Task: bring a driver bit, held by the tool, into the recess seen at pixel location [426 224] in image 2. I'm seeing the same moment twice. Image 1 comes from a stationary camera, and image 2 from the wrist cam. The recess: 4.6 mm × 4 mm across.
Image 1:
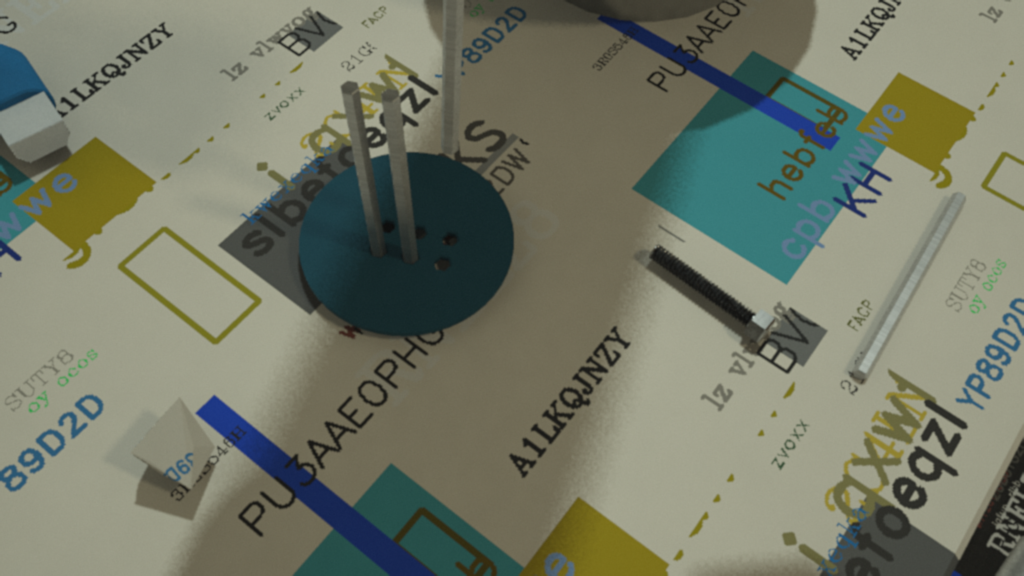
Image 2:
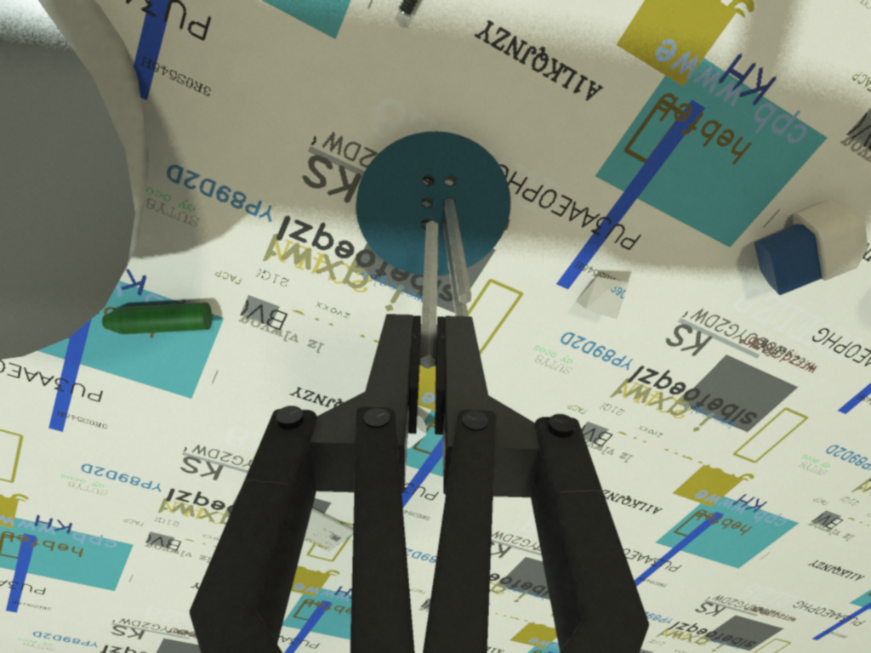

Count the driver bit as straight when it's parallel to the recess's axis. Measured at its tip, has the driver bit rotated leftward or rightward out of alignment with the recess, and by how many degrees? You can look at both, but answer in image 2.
Rightward, 3°

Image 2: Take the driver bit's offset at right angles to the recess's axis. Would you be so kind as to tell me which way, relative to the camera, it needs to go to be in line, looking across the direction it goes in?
Away from the camera

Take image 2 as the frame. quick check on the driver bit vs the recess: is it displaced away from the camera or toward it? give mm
toward the camera, 18.6 mm

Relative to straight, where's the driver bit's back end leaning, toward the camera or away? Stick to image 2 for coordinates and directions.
It's leaning toward the camera.

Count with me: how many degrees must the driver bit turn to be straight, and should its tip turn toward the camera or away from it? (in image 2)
2 degrees, toward the camera.

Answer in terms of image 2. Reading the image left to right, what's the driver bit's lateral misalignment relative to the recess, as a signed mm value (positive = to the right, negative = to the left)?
+1.8 mm
